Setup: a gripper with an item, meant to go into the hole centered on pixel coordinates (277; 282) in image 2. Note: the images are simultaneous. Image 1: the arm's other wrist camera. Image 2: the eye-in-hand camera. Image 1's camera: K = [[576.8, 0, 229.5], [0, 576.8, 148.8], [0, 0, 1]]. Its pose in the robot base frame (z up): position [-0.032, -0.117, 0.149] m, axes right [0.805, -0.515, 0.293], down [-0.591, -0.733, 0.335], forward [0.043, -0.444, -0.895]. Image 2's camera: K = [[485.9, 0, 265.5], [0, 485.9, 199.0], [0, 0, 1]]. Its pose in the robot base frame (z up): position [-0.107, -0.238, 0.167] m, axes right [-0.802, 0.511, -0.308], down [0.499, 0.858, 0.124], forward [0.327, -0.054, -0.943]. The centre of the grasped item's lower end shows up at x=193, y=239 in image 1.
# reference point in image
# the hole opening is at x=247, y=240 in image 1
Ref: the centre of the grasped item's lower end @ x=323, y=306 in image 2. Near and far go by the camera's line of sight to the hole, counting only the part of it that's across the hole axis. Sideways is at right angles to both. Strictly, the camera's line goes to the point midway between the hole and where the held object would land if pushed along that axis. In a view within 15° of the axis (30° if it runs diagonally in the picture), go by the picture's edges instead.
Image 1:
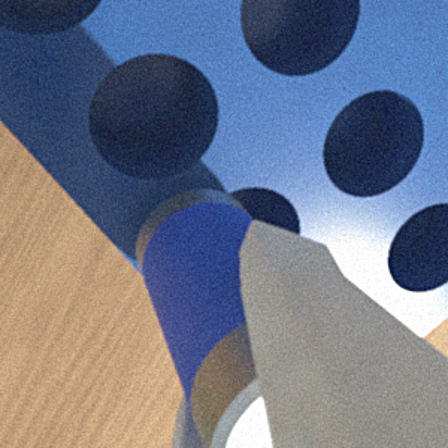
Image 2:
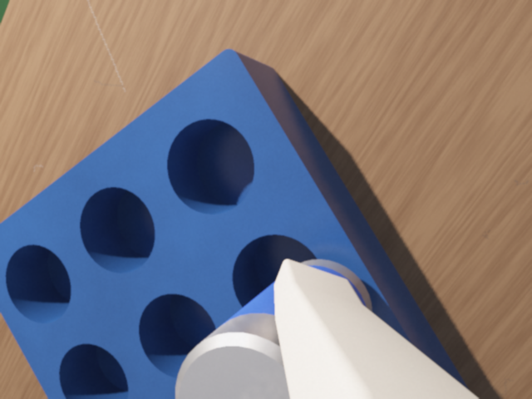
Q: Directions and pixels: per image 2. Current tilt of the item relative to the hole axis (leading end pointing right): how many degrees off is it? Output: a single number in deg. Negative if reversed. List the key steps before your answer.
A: Leading end at x=323, y=306
50 mm back along its center line: x=277, y=367
If it were straight, that would be at x=284, y=371
The difference has a component of 6.9 px left
At about 3.85 px/mm, that's 6.9 / 3.85 = 1.8 mm
Its back end leans asin(1.8 / 50) = 2° that way, so its leading end points right
Answer: +2

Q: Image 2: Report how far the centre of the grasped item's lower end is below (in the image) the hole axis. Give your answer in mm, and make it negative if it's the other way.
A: +5.6
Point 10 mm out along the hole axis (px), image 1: x=258, y=256
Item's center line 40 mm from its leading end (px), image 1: x=240, y=324
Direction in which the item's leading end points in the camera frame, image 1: [-0.33, -0.35, 0.88]
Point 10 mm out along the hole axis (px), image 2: x=269, y=290
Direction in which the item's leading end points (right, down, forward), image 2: [0.34, -0.11, 0.93]
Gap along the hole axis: 4.5 mm
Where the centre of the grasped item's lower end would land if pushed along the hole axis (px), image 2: x=325, y=302
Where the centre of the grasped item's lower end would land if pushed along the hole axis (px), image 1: x=189, y=232

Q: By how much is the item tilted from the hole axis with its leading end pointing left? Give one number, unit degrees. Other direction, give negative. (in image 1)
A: +1
